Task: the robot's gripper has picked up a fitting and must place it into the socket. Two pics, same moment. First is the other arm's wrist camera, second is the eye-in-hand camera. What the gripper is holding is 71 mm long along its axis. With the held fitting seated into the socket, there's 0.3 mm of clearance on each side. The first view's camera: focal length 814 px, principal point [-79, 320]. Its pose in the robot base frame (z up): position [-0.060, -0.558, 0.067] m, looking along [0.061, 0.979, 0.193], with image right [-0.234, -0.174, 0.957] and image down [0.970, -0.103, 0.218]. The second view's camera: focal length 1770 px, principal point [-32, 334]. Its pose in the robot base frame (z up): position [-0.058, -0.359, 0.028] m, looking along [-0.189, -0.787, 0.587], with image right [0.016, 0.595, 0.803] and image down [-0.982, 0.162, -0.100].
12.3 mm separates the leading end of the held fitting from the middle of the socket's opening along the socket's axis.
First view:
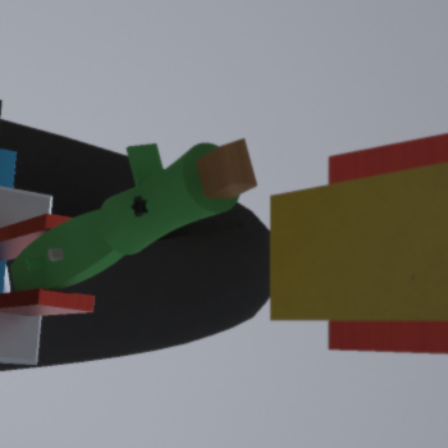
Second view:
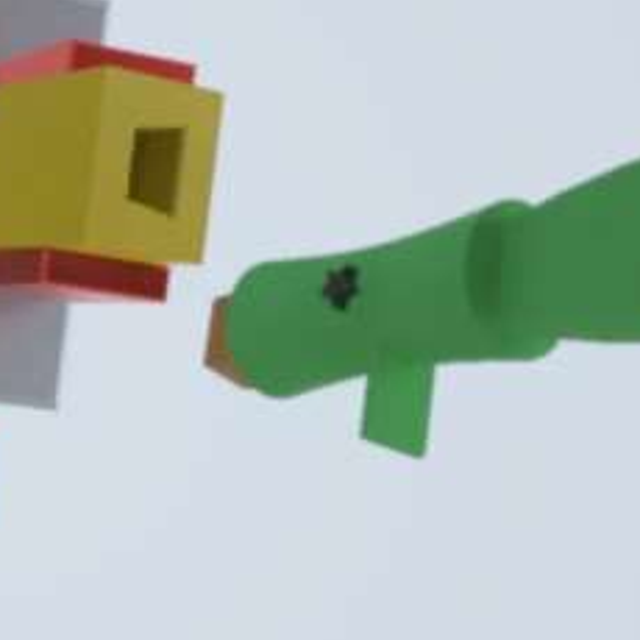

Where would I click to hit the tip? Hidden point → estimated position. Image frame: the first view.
[239, 162]
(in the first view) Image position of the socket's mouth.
[307, 259]
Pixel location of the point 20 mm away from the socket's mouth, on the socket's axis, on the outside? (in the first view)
[196, 268]
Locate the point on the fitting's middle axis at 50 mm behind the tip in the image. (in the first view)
[66, 255]
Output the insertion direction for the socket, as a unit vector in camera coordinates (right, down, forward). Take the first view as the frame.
[0.36, 0.00, -0.93]
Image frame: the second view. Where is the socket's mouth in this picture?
[155, 167]
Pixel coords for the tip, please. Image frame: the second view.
[227, 340]
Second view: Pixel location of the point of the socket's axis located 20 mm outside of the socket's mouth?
[303, 153]
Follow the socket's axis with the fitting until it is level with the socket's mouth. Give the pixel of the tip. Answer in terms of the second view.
[142, 334]
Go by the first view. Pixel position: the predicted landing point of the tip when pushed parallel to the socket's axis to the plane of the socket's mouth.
[312, 144]
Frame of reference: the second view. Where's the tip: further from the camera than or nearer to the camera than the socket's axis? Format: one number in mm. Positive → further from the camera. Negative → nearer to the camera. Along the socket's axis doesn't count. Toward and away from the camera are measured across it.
-1
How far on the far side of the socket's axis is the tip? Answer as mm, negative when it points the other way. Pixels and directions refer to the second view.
-1
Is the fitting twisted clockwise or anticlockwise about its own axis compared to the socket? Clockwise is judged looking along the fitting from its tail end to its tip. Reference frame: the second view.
Clockwise
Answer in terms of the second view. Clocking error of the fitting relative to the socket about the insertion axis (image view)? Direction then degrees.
CW 9 deg
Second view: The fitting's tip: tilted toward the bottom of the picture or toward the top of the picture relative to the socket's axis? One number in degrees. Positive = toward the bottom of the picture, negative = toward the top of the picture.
10
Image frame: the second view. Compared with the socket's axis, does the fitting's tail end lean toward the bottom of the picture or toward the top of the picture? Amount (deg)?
Up, 10°
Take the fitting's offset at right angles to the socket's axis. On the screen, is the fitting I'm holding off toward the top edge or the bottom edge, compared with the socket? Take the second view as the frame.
bottom
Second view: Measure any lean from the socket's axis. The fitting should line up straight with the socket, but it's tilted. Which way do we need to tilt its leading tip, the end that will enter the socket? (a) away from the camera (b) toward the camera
a
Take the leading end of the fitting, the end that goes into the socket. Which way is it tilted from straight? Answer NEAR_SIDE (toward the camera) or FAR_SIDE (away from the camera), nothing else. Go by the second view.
NEAR_SIDE
